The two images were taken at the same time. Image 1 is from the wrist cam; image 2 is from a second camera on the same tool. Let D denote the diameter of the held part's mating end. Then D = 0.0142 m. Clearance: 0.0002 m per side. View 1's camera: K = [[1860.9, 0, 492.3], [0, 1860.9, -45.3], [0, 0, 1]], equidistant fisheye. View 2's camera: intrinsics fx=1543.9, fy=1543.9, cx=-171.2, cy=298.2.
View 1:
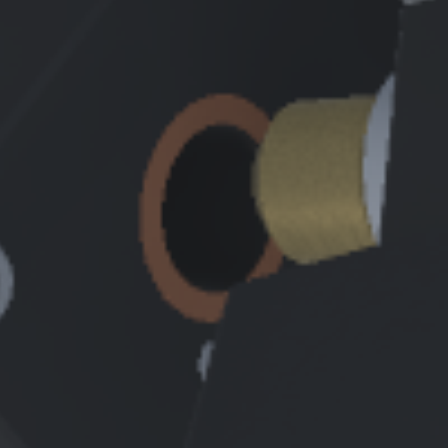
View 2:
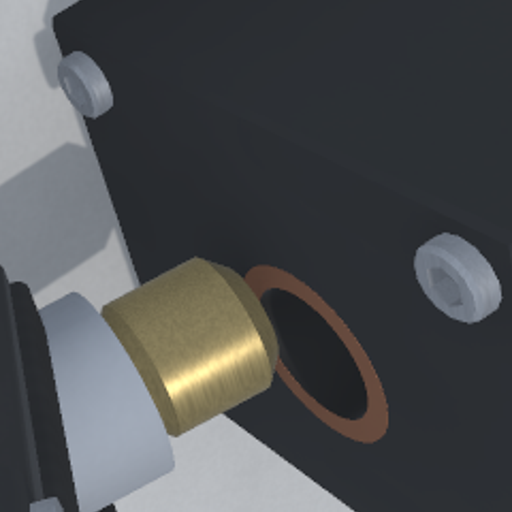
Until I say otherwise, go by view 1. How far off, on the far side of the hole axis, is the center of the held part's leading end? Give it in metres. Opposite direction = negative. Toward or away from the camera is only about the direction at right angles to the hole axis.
0.0063
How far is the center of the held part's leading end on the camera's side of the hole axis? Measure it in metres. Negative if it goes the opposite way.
-0.0063
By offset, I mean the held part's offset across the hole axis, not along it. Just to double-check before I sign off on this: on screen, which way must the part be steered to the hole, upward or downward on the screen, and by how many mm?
Downward, 2.7 mm
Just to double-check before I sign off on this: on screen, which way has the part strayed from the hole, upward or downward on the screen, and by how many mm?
Upward, 2.7 mm
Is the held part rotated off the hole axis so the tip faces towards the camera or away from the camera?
towards
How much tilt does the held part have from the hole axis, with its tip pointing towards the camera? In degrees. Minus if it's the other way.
5
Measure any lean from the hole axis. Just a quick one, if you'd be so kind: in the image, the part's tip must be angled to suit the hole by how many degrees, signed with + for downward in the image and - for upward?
-6°
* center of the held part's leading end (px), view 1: (285, 183)
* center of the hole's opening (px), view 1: (219, 208)
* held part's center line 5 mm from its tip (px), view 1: (333, 181)
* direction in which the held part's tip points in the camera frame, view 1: [-0.88, 0.10, 0.46]
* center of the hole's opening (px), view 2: (312, 354)
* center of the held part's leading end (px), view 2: (248, 312)
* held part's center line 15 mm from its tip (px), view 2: (111, 386)
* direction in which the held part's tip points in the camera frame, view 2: [0.88, -0.47, 0.05]
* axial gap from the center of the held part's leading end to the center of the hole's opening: 0.0018 m
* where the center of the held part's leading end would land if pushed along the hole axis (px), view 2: (263, 302)
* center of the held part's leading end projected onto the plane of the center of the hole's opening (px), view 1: (269, 182)
